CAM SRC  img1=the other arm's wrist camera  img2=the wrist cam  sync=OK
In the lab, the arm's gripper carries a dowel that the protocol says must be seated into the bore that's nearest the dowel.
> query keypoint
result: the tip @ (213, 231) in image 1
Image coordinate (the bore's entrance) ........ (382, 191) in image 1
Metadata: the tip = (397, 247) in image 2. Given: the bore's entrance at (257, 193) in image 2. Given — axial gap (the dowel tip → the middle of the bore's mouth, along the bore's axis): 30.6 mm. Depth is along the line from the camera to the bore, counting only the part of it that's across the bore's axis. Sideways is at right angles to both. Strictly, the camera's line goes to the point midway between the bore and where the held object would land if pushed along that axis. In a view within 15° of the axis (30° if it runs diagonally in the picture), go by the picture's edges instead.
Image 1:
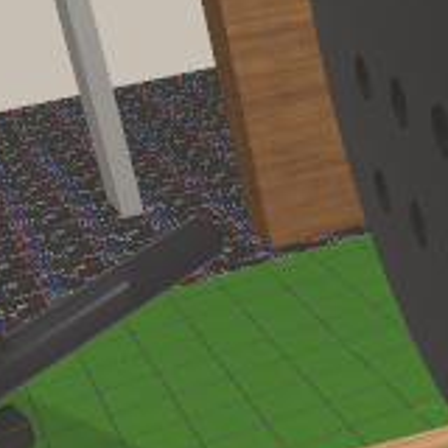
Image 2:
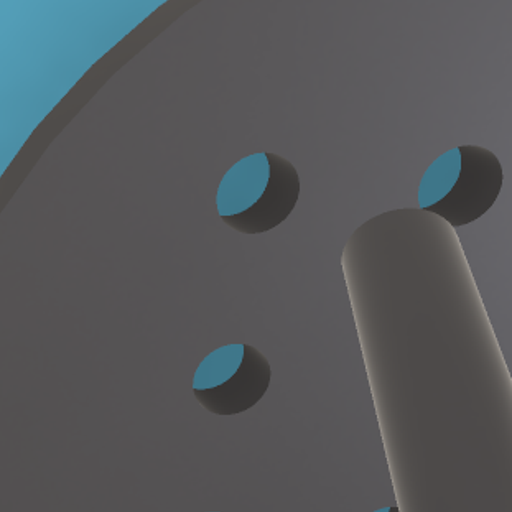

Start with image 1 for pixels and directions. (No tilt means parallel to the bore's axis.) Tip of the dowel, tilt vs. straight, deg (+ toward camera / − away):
-10°
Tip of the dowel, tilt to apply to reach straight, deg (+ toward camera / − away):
10°
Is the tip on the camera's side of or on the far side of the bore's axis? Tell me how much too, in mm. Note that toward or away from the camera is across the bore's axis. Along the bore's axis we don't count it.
Far side, 2.7 mm
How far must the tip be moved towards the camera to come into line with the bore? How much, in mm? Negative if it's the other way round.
2.7
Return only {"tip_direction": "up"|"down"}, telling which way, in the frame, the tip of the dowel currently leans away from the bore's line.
{"tip_direction": "up"}
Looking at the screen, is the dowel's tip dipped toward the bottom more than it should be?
No
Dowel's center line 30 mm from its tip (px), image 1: (63, 328)
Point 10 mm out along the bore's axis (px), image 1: (329, 203)
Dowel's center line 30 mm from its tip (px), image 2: (469, 488)
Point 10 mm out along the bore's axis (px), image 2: (297, 216)
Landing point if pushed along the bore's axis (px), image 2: (252, 170)
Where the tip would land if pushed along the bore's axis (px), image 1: (379, 192)
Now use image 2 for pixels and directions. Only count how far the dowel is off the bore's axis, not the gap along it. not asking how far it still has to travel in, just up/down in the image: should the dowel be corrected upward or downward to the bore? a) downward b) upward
a
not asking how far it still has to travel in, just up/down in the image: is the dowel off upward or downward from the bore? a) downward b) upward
b
